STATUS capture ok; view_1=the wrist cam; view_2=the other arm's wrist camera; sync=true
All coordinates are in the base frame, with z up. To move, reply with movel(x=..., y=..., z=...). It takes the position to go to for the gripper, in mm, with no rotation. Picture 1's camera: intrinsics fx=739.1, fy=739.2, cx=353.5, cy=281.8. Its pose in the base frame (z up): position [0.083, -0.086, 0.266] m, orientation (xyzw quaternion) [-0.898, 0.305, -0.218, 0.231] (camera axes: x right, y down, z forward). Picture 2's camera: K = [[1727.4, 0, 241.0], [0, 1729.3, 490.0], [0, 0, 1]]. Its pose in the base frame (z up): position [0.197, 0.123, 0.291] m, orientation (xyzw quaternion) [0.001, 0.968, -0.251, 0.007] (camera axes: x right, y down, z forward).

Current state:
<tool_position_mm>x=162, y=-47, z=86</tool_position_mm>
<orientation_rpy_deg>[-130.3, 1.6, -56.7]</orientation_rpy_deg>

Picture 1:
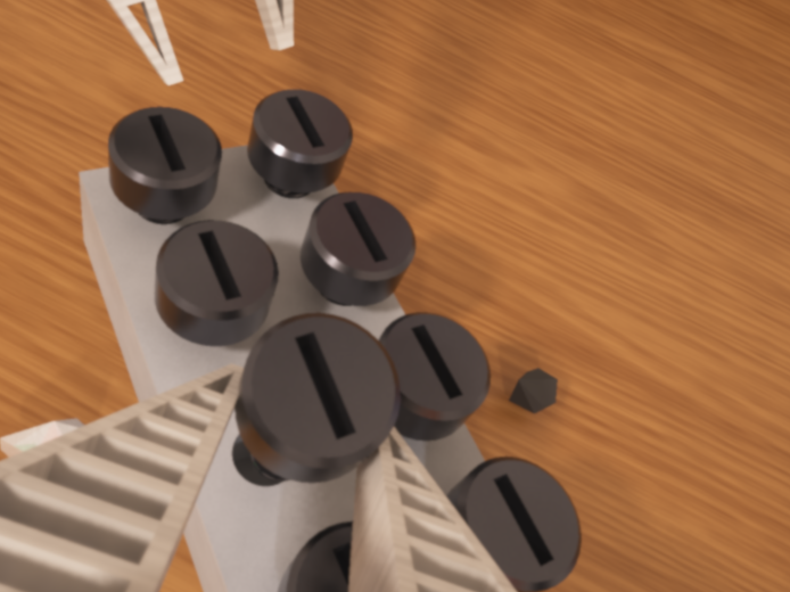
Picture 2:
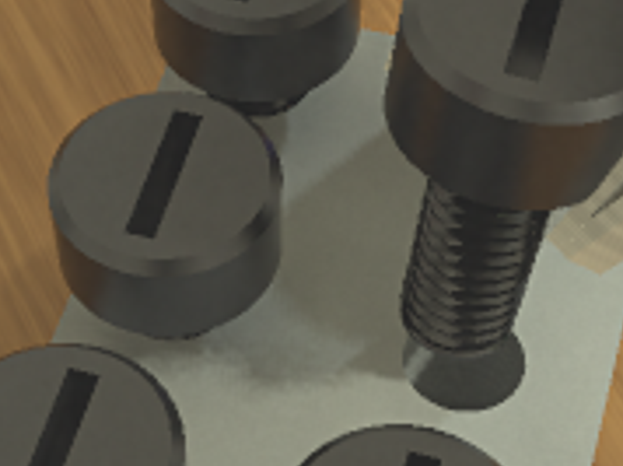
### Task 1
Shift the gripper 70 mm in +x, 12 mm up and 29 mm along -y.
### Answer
movel(x=232, y=-76, z=98)
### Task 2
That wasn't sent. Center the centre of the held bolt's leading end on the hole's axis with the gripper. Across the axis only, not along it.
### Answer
movel(x=160, y=-43, z=86)
